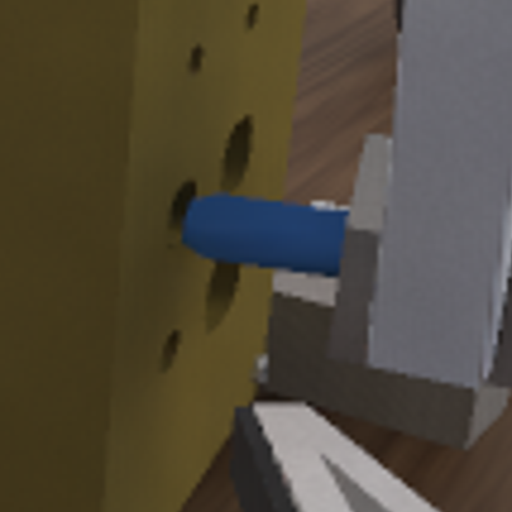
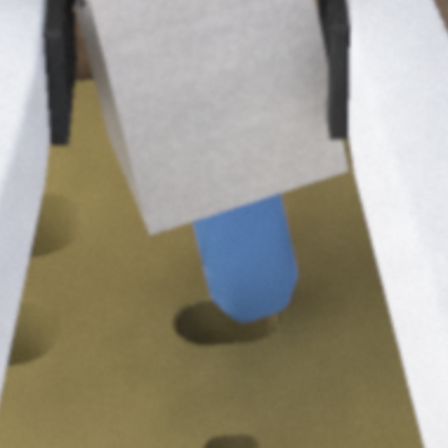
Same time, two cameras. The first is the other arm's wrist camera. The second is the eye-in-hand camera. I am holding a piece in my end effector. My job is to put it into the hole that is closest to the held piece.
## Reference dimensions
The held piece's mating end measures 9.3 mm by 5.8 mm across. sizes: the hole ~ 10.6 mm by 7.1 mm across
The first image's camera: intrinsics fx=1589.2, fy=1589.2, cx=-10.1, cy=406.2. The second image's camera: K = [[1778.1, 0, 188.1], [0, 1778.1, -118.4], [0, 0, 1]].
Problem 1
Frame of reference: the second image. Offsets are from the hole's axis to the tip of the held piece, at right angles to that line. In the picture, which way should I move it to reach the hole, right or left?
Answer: left
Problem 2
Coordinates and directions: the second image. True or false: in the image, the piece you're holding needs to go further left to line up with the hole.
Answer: True
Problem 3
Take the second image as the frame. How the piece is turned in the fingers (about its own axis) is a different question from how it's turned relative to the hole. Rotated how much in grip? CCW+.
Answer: +14.0°
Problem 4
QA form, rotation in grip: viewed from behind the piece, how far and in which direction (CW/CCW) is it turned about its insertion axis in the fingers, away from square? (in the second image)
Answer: 14.0° CCW
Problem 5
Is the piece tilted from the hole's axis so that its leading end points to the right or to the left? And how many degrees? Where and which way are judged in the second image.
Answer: Right, 6.9°
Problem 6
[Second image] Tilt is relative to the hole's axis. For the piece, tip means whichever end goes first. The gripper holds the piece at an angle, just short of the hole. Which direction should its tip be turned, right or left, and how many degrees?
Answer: Left, 6.9 degrees
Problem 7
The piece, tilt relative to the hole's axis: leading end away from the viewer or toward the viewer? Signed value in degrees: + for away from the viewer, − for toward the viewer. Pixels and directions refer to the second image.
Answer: -1.1
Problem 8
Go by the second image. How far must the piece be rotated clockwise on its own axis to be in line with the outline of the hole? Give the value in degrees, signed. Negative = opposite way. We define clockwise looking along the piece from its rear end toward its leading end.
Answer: 14.2
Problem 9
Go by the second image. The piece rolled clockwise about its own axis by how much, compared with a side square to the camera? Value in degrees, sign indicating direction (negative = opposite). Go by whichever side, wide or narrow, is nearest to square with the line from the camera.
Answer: -8.3
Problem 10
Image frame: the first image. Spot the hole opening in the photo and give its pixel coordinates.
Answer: (182, 213)
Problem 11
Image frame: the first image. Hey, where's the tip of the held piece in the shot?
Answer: (187, 222)
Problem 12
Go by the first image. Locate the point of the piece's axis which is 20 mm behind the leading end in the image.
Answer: (358, 247)
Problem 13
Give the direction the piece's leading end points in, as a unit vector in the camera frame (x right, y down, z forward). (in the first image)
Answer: [-0.96, -0.17, 0.23]
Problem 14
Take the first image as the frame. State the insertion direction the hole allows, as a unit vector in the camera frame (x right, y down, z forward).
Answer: [-0.92, -0.21, 0.34]
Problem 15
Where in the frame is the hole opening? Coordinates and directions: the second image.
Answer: (226, 319)
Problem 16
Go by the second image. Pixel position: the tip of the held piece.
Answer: (259, 305)
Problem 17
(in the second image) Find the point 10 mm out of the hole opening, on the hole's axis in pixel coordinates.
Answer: (219, 240)
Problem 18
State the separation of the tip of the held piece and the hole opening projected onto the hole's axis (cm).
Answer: 0.18 cm
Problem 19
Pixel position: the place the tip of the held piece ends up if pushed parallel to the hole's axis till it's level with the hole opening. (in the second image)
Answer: (260, 318)
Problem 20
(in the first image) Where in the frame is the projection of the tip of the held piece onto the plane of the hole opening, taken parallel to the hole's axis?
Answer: (173, 219)
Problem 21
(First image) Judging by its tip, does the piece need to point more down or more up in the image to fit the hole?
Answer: up
